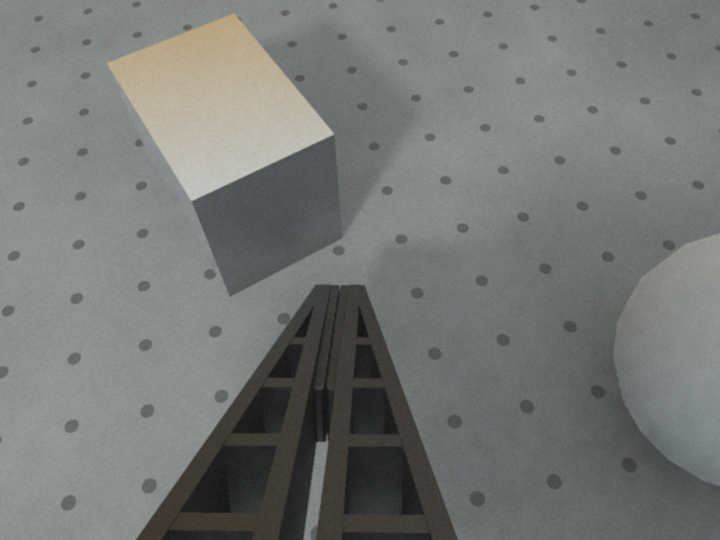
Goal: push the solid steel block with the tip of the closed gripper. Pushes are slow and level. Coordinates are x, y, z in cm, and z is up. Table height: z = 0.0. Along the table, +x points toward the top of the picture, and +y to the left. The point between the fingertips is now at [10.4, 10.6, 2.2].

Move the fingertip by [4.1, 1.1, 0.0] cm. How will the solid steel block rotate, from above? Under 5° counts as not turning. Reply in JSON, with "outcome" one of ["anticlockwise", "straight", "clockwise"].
{"outcome": "anticlockwise"}

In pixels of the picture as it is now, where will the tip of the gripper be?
[298, 161]

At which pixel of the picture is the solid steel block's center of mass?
[231, 156]

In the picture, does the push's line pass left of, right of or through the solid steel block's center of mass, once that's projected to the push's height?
Right of it

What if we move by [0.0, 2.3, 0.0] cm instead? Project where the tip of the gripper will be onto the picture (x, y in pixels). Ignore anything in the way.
[230, 307]
